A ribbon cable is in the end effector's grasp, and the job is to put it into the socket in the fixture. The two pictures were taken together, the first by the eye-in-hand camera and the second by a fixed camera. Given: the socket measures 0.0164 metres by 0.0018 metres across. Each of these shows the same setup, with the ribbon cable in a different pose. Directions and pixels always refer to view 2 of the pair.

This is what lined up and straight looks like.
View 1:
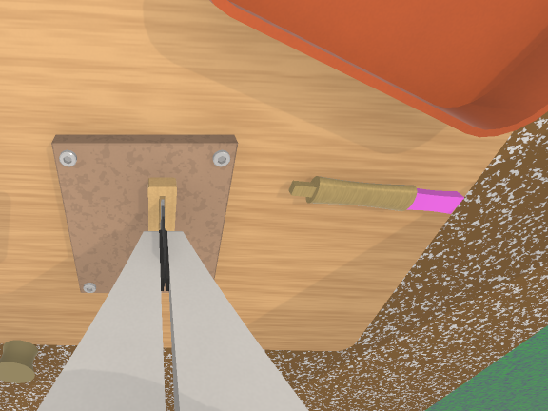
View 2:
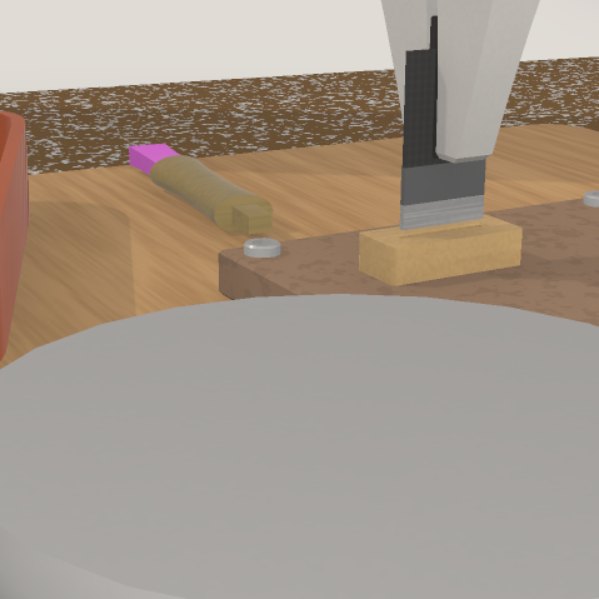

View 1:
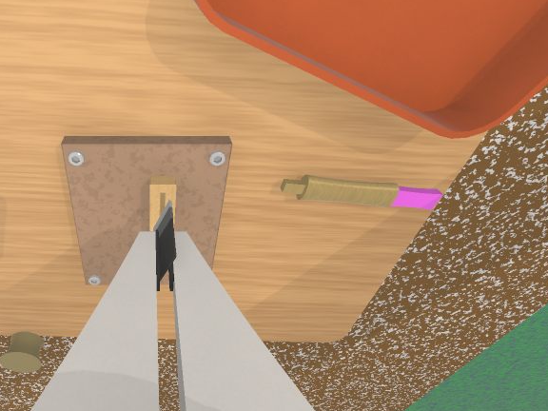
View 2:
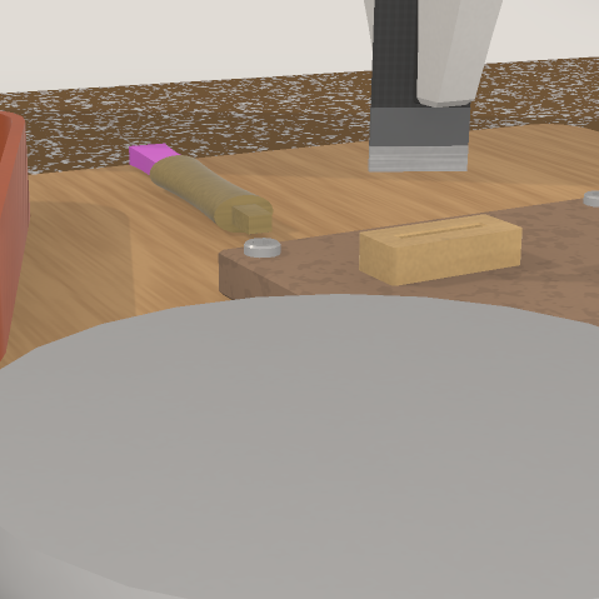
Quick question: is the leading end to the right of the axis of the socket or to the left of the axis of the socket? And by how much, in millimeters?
4 mm left
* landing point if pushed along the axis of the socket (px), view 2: [415, 235]
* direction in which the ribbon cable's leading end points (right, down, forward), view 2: [-0.02, 0.95, 0.32]
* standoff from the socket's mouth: 10 mm

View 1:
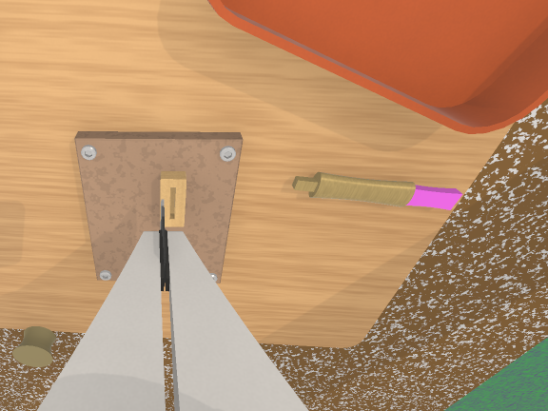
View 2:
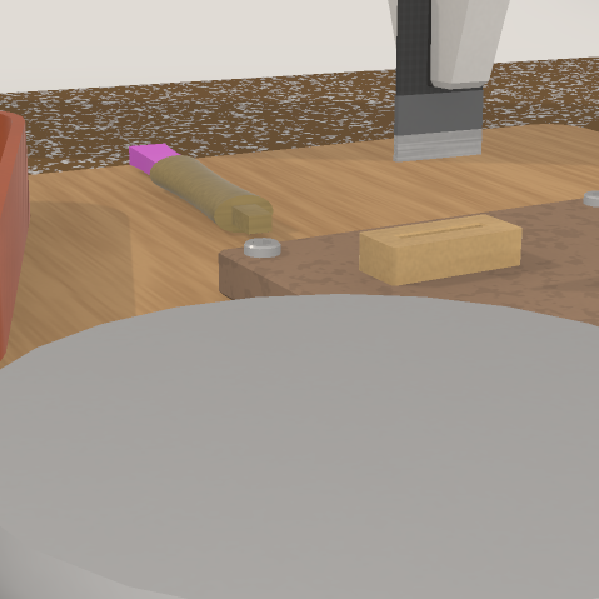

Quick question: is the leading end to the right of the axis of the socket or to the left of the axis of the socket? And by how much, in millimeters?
1 mm left
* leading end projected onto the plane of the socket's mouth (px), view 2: [434, 239]
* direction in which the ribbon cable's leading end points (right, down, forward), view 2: [0.00, 0.96, 0.29]
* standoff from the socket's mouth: 13 mm

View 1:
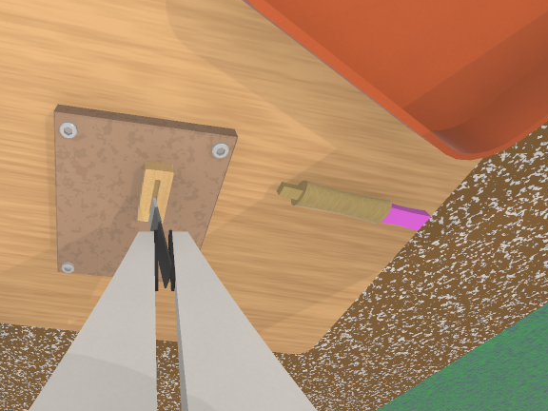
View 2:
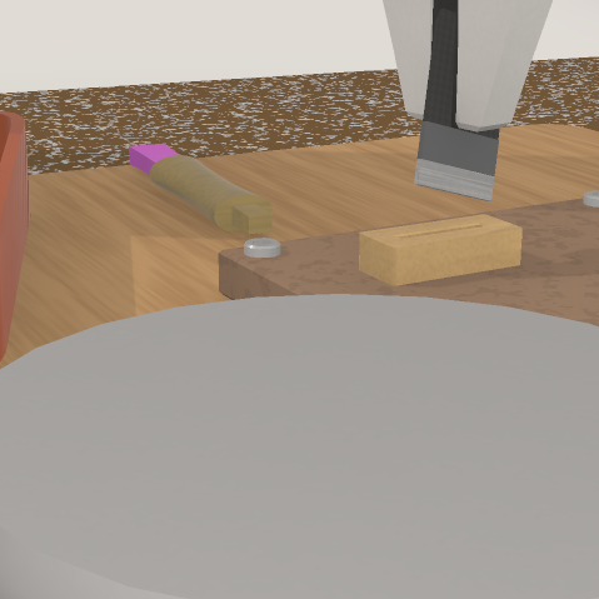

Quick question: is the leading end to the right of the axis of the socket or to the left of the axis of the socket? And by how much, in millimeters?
2 mm right
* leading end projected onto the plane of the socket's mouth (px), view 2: [451, 230]
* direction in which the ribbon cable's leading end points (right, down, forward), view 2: [-0.13, 0.99, -0.01]
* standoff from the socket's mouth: 6 mm
